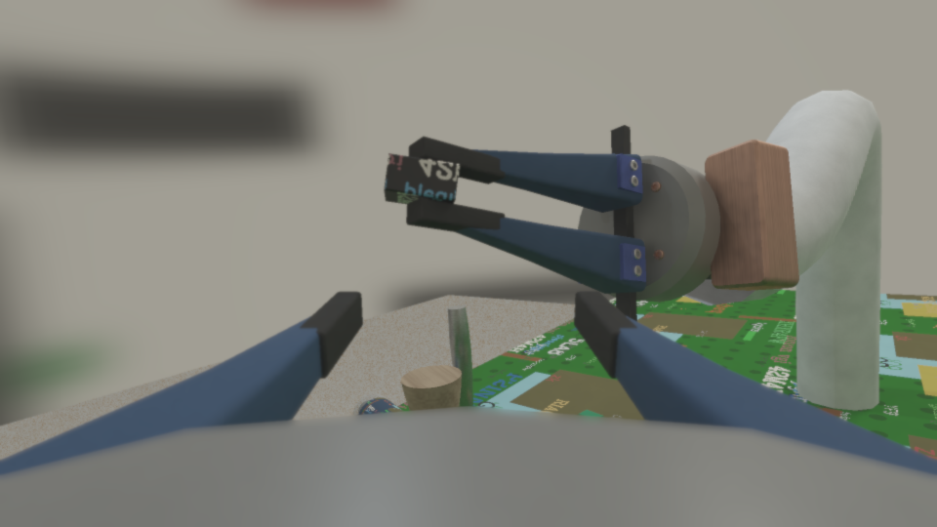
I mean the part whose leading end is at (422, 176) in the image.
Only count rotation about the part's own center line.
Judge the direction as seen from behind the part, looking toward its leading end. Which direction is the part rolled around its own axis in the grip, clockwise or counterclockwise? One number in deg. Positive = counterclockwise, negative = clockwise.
5
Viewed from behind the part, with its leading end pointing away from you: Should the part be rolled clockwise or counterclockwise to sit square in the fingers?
Clockwise
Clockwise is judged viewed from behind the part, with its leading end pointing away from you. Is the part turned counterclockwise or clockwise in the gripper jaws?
Counterclockwise
